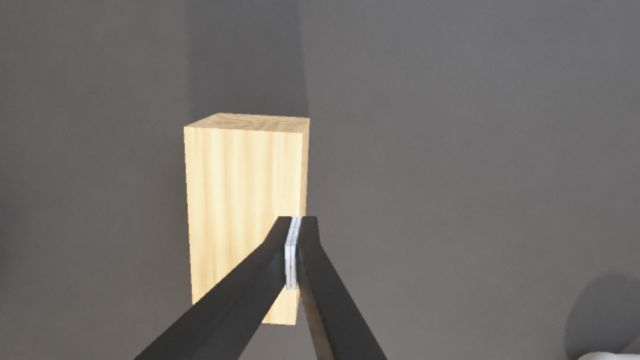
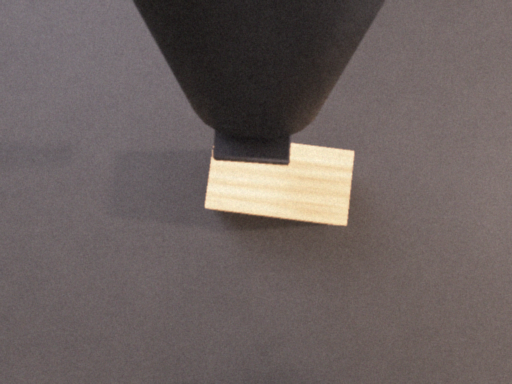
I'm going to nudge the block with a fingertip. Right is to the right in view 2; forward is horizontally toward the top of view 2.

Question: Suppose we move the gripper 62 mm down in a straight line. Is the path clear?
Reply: No
